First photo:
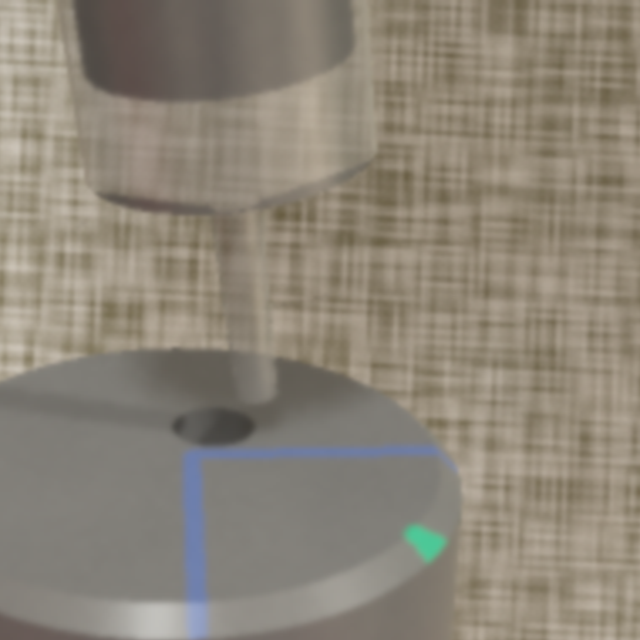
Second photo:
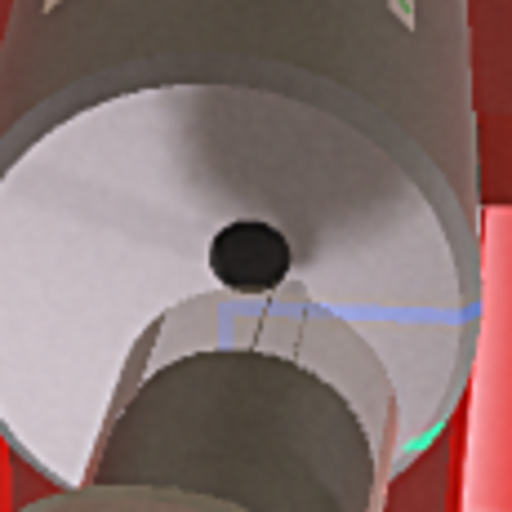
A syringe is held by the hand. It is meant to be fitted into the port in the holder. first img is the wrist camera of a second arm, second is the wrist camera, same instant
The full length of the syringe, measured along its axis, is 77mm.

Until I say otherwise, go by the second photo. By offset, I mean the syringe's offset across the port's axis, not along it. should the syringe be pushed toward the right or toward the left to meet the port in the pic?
toward the left

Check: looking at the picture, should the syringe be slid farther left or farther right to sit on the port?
Farther left

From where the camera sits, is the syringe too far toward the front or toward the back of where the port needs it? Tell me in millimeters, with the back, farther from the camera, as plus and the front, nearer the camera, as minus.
+1.3 mm

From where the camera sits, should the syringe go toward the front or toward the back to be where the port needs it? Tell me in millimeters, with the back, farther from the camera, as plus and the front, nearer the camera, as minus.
-1.3 mm
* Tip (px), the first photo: (256, 394)
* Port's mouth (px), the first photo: (213, 426)
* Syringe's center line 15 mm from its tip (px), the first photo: (234, 198)
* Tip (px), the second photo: (289, 296)
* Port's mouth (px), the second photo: (249, 257)
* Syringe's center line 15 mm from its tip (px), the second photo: (262, 394)
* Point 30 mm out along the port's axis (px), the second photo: (231, 464)
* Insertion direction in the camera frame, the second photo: [0.03, -0.65, 0.76]
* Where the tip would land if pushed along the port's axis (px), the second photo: (291, 275)
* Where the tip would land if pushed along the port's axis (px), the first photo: (256, 434)

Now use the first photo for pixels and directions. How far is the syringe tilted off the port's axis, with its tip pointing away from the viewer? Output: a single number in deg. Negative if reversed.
0

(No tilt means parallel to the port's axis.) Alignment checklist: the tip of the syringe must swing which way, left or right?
left

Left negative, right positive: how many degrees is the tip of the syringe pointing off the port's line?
6°
